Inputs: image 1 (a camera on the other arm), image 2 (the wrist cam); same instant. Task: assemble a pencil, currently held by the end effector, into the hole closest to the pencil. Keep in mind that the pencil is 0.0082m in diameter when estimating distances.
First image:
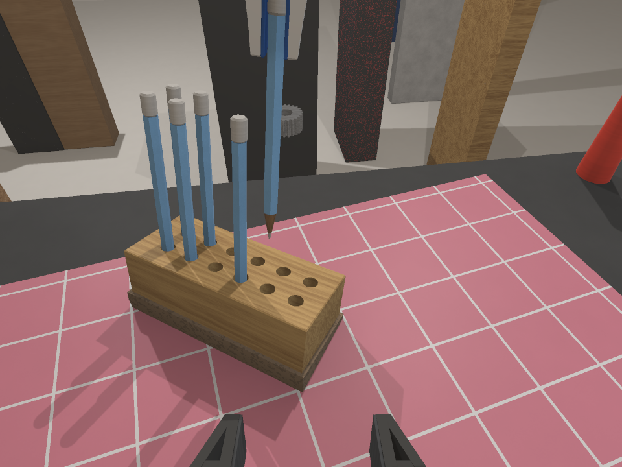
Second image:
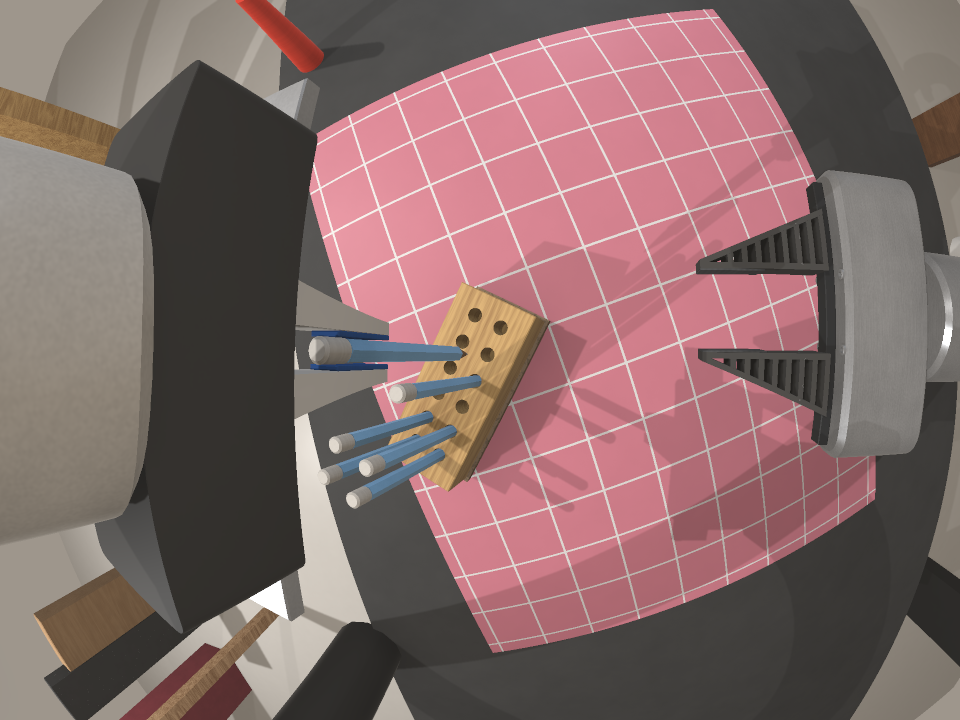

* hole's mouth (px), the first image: [267, 288]
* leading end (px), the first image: [269, 238]
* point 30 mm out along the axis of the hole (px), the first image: [268, 248]
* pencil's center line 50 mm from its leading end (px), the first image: [272, 154]
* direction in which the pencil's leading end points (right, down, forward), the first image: [-0.08, 0.83, 0.56]
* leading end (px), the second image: [467, 354]
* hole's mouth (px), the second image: [487, 354]
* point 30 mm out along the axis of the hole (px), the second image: [472, 354]
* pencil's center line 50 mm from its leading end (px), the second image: [428, 353]
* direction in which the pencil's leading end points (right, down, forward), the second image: [0.32, 0.00, 0.95]
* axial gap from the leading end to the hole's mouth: 37 mm
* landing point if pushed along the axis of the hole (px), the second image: [486, 354]
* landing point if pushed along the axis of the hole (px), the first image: [267, 288]
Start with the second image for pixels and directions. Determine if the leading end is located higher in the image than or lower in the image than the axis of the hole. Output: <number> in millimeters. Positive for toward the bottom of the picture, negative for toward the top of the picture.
0
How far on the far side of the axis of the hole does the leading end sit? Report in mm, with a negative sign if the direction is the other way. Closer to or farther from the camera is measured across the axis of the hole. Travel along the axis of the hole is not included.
+1
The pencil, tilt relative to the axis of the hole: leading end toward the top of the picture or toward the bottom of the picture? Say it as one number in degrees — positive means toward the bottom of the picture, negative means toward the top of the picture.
0
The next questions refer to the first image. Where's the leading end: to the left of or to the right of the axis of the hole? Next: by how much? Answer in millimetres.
0 mm
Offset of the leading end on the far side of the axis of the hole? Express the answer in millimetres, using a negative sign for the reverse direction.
+1
